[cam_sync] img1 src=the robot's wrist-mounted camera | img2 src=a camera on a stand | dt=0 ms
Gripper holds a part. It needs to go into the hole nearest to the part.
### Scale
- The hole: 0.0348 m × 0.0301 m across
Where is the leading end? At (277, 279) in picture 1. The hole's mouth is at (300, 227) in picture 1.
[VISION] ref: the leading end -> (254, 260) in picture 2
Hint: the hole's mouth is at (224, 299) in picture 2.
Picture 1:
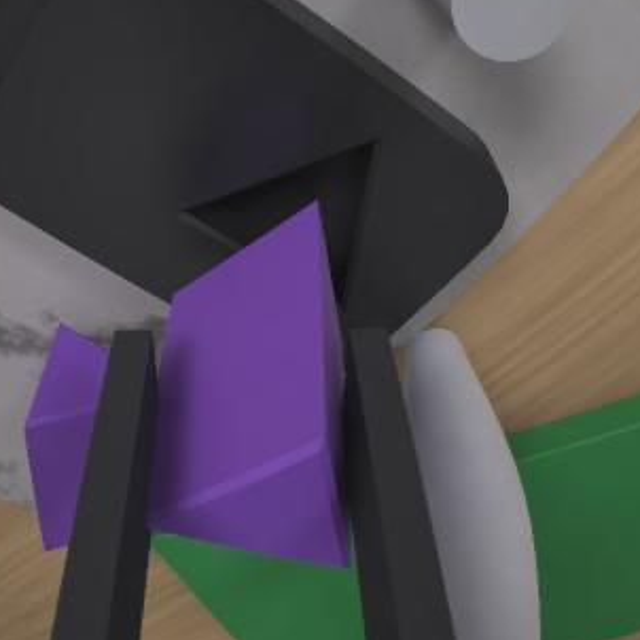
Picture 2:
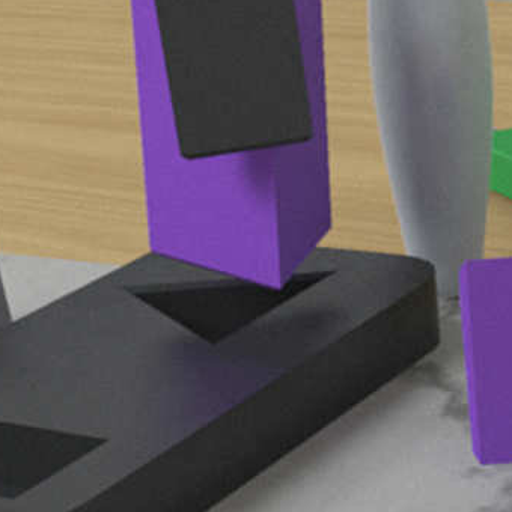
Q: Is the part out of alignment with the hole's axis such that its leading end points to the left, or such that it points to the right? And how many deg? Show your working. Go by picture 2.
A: Leading end at (254, 260)
10 mm back along its center line: (251, 202)
If it were straight, that would be at (248, 201)
The difference has a component of 2.8 px to the right
At about 6.14 px/mm, that's 2.8 / 6.14 = 0.5 mm
Its back end leans asin(0.5 / 10) = 3° that way, so its leading end points to the left
Answer: Left, 3 deg

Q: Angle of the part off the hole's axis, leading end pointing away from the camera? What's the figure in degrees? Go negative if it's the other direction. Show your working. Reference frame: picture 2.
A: Leading end at (254, 260)
10 mm back along its center line: (251, 202)
If it were straight, that would be at (248, 201)
The difference has a component of 0.3 px nearer to the camera
At about 1.67 px/mm, that's 0.3 / 1.67 = 0.2 mm
Its back end leans asin(0.2 / 10) = 1° that way, so its leading end points further from the camera
Answer: 1

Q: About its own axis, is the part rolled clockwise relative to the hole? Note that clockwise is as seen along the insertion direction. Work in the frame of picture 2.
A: No

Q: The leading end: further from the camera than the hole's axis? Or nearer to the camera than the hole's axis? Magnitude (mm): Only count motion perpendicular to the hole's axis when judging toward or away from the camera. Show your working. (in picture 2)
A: Picture 2: leading end at (254, 260), hole at (224, 299)
Picture 1: leading end at (277, 279), hole at (300, 227)
Let g be the gap along the axis, d the offset away from picture 2's camera, and s the offset to the right in picture 2
s ≈ 5.7 mm
In picture 2 it looks 5.9 mm out along the axis: 0.95 g + 0.32 d = 5.9
In picture 1 it looks -4.3 mm across the axis (right is positive): 1.0 d - 0.06 s = -4.3
Solving: g = 7.5 mm, d = -4.0 mm
Answer: Nearer, 4.0 mm

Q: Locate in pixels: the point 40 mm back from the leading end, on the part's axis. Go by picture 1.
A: (270, 474)

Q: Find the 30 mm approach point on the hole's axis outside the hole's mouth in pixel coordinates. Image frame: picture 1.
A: (304, 344)

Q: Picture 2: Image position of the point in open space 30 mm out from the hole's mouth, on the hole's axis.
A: (204, 125)

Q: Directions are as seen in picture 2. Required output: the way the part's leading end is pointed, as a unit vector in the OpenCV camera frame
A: [0.05, 0.95, 0.32]

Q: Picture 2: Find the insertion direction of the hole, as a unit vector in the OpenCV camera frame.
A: [0.09, 0.95, 0.31]

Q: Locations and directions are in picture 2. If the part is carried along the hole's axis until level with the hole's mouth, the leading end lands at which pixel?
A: (259, 303)

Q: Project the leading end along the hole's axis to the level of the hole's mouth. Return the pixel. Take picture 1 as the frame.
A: (277, 253)

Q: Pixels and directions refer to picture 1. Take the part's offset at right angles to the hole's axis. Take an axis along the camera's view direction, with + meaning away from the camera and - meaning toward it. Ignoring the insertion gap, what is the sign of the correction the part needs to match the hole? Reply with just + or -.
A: -
